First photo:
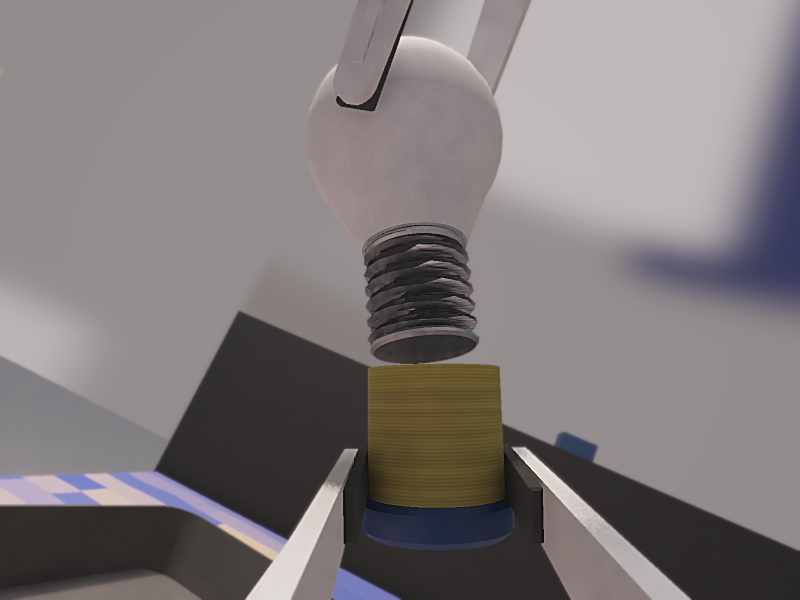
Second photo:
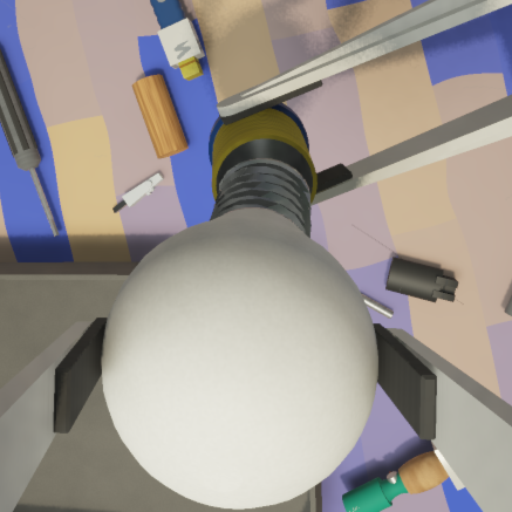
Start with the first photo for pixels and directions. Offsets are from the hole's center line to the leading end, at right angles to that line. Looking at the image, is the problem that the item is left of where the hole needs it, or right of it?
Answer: It's left of it.
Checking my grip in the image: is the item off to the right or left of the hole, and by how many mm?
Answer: Left, 1.8 mm
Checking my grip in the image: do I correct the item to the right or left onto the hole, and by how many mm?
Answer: Right, 1.8 mm
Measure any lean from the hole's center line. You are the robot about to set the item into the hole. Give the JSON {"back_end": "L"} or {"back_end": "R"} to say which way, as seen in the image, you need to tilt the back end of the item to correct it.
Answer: {"back_end": "R"}
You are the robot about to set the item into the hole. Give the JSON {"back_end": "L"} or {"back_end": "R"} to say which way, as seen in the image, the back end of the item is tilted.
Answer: {"back_end": "L"}
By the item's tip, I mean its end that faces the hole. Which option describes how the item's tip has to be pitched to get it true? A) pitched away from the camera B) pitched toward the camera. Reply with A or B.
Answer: A
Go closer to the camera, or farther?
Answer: Closer.
